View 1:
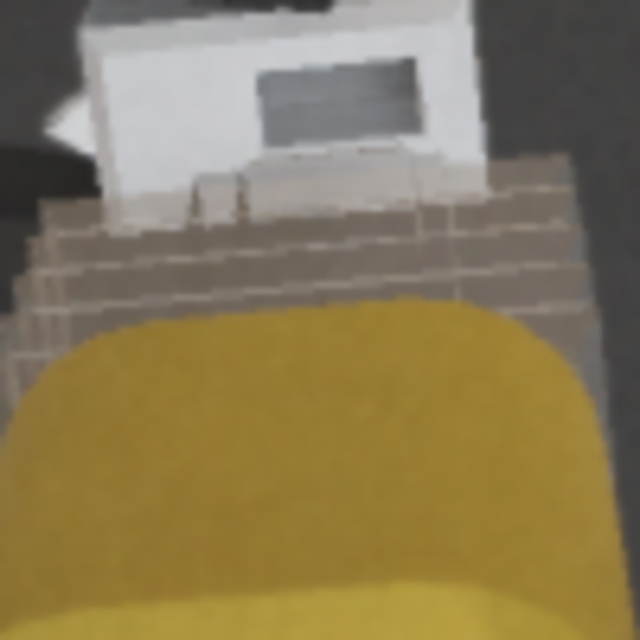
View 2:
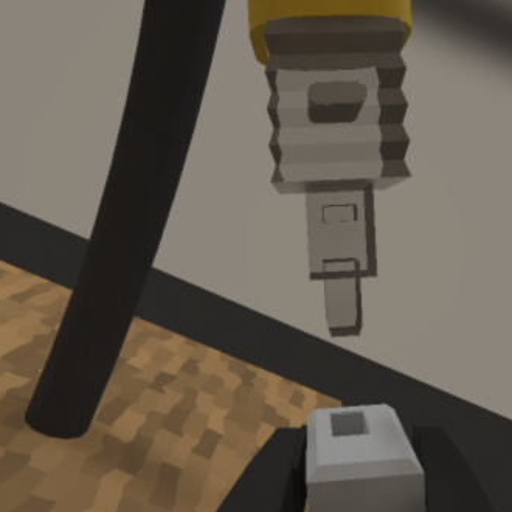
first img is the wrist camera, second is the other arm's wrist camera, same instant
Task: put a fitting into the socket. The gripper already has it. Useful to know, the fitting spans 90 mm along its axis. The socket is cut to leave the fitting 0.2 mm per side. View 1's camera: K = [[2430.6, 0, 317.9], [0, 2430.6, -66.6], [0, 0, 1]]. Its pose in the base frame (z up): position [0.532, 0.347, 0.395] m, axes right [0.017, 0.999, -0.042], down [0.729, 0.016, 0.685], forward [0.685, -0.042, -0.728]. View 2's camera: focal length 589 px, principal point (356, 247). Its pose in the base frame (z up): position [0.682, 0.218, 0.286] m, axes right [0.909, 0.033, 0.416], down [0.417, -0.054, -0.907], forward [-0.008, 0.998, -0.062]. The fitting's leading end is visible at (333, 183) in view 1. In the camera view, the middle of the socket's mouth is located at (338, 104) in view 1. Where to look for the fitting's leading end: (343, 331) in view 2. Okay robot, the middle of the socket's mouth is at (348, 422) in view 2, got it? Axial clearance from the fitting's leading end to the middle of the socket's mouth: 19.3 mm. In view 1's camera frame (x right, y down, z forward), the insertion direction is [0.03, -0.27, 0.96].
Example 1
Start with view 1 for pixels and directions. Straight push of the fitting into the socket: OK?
Yes. It's lined up and straight, so slide it straight in.
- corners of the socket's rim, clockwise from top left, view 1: (254, 74), (414, 59), (422, 135), (264, 150)
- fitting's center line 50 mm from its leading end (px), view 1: (313, 476)
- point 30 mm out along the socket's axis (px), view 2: (341, 280)
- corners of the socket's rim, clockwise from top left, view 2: (329, 413), (362, 410), (369, 433), (332, 436)
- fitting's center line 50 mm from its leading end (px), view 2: (331, 89)
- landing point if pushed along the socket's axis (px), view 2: (348, 422)
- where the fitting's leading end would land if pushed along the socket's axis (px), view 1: (338, 104)

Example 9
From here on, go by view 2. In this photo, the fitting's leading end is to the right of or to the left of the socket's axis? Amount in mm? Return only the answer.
0 mm
